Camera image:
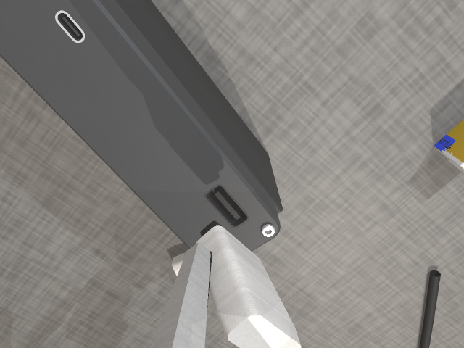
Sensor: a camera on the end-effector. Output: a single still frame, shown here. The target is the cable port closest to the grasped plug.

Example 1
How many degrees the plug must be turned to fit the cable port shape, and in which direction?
3° clockwise
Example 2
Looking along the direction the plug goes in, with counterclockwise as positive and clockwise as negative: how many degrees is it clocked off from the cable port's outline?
3°
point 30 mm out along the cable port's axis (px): [228, 255]
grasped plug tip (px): [223, 240]
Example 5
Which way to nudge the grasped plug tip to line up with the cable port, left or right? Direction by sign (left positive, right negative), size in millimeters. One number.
-1.3
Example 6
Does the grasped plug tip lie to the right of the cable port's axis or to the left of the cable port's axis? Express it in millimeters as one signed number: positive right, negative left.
-1.3
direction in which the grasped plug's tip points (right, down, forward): [-0.27, -0.44, 0.86]
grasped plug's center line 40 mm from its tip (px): [263, 336]
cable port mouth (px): [227, 206]
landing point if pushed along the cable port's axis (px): [223, 206]
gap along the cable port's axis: 22.2 mm
